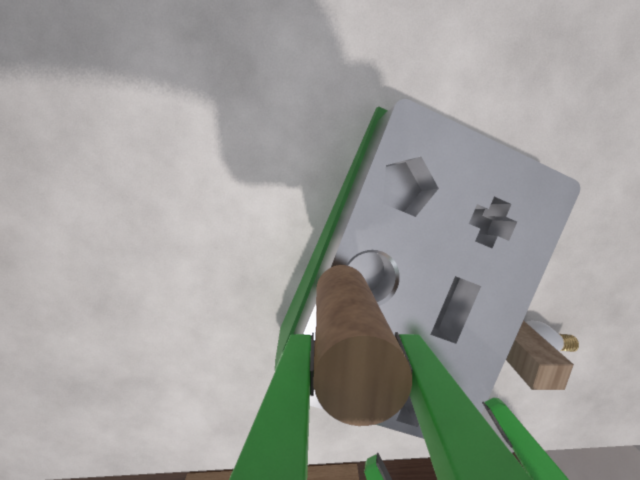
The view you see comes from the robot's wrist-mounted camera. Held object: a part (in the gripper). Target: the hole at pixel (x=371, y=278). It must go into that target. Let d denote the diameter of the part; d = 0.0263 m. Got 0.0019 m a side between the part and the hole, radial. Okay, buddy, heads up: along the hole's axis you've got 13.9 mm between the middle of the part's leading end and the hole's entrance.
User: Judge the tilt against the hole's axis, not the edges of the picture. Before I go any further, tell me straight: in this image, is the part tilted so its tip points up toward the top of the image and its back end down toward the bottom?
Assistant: Yes
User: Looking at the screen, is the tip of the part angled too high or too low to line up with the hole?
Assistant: Too high
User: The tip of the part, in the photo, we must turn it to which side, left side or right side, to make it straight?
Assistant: left
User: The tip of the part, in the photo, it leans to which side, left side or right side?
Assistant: right
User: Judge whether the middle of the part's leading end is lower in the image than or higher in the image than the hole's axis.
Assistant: Lower
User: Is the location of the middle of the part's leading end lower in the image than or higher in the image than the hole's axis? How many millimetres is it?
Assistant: Lower, 1.7 mm
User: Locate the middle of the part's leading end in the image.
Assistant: (341, 289)
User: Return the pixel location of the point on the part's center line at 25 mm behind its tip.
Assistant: (345, 307)
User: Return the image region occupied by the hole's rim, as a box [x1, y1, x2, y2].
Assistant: [345, 252, 396, 304]
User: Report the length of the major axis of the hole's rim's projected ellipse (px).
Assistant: 53 px
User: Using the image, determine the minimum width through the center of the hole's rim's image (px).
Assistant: 50 px
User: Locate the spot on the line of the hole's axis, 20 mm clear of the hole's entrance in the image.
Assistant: (382, 288)
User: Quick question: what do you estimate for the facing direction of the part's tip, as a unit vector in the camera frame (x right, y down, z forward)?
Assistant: [0.00, -0.15, 0.99]
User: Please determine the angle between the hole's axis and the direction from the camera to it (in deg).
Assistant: 21°
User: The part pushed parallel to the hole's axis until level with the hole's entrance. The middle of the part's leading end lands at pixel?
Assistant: (337, 282)
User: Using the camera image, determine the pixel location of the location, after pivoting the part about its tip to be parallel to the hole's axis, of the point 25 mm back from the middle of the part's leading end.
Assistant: (352, 305)
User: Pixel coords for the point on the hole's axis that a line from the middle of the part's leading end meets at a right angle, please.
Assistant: (378, 285)
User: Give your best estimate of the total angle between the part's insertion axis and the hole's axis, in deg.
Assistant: 7°
